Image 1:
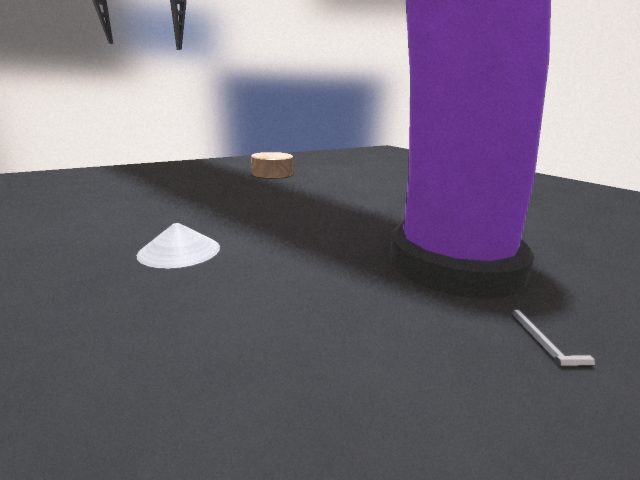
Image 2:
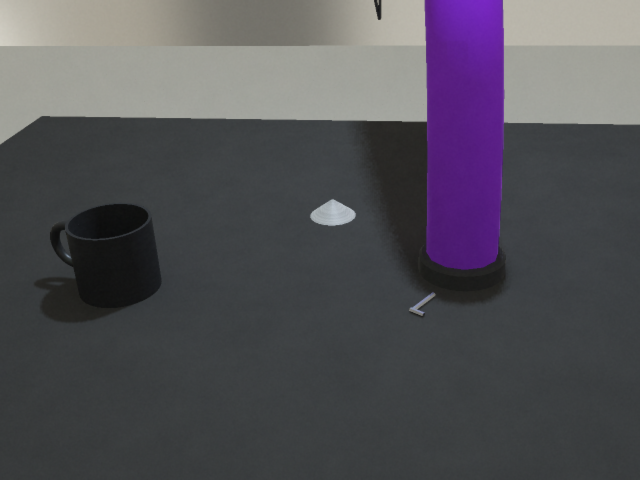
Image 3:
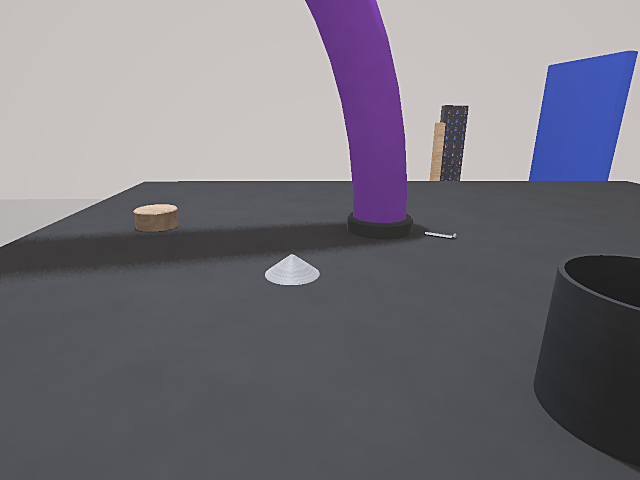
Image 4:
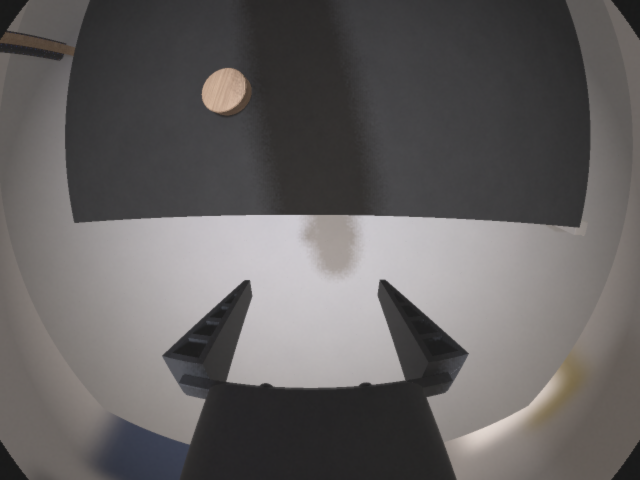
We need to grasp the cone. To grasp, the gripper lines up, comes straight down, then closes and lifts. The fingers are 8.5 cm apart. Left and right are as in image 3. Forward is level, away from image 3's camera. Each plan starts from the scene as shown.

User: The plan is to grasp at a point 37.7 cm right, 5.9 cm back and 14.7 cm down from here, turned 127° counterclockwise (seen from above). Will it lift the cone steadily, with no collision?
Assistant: No

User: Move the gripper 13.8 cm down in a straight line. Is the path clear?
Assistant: Yes
